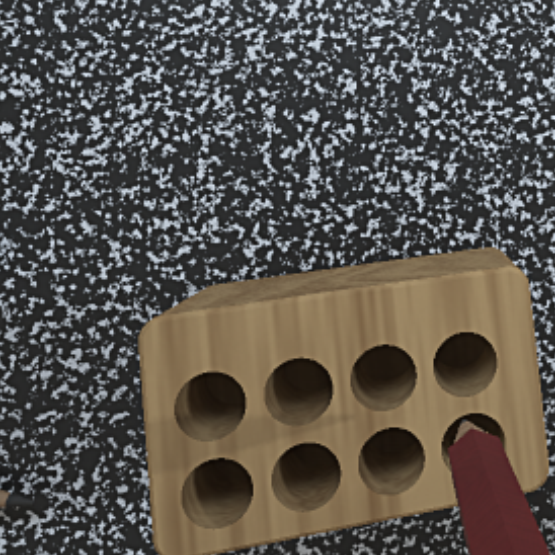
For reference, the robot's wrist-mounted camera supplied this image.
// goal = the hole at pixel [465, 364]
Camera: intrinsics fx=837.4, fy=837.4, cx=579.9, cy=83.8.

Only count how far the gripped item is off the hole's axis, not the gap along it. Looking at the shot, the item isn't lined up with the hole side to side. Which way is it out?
Left
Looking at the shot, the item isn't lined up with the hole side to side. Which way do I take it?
Right
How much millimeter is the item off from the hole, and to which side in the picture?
1.1 mm to the left
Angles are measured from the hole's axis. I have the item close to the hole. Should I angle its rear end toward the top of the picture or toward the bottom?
Bottom
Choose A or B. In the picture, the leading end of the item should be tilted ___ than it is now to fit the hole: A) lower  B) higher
B
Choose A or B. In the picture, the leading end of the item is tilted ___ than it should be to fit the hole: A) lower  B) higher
A
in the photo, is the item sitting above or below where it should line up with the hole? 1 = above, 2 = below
2
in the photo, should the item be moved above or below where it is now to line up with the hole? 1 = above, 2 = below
1
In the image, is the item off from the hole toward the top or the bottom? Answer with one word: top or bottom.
bottom
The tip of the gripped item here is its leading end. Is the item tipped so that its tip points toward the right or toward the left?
Its tip points toward the left.
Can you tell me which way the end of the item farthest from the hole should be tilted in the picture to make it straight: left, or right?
Left
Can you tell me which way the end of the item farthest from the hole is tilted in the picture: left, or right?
Right
